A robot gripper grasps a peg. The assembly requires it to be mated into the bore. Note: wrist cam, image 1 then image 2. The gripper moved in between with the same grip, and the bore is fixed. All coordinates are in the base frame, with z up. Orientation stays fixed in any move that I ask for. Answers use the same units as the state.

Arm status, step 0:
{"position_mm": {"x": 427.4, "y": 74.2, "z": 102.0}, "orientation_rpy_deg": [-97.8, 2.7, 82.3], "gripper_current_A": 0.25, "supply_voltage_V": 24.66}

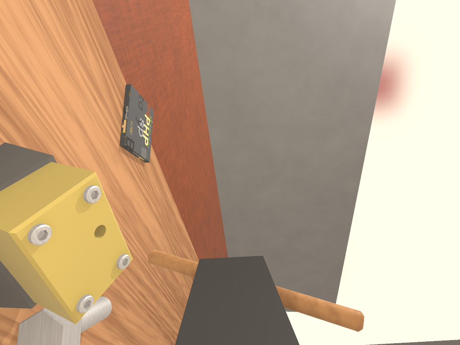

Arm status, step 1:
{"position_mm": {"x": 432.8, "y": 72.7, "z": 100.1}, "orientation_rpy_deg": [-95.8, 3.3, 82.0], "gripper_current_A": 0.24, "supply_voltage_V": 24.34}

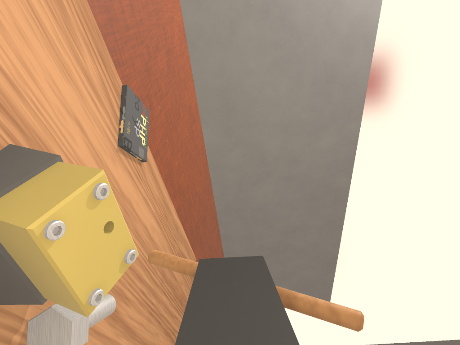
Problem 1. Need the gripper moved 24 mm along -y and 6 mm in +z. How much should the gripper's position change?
{"x": 0.0, "y": -24.0, "z": 6.0}
